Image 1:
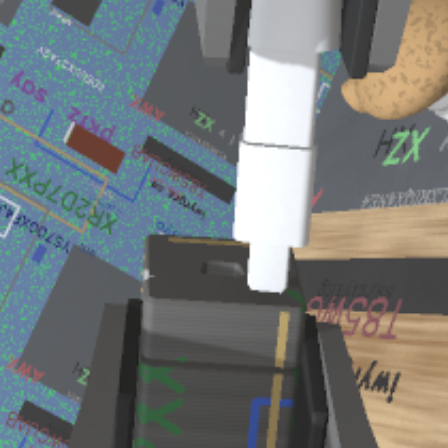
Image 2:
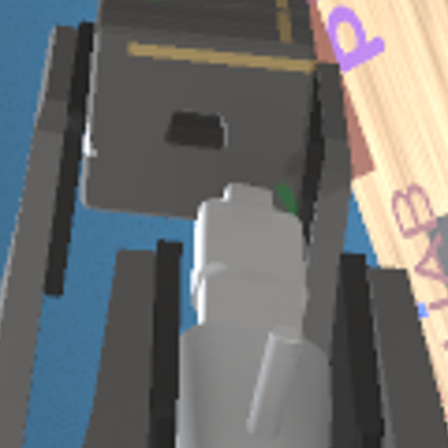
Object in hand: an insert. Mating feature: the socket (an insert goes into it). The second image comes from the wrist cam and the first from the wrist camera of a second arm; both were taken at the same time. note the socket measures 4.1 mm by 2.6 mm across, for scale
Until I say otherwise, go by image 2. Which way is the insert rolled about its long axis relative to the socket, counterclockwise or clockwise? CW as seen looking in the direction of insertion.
clockwise
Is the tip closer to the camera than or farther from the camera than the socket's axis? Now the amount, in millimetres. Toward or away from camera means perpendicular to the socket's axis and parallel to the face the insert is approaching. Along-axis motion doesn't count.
5 mm farther
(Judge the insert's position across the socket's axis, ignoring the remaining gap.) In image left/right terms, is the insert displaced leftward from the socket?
No
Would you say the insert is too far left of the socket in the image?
No
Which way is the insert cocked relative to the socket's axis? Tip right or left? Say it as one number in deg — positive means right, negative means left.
1
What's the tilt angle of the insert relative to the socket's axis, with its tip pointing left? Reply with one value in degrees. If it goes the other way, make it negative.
-1
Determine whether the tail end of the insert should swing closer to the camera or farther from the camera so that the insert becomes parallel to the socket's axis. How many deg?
1° farther
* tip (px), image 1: (266, 286)
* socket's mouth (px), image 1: (222, 268)
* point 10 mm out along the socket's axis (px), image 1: (229, 179)
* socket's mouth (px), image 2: (196, 130)
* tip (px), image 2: (247, 197)
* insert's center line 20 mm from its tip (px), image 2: (250, 330)
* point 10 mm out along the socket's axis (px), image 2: (196, 189)
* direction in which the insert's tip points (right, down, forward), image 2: [0.09, -0.23, 0.97]
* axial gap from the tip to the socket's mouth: 1 mm
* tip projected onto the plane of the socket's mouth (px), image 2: (247, 193)
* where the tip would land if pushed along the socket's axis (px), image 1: (266, 293)
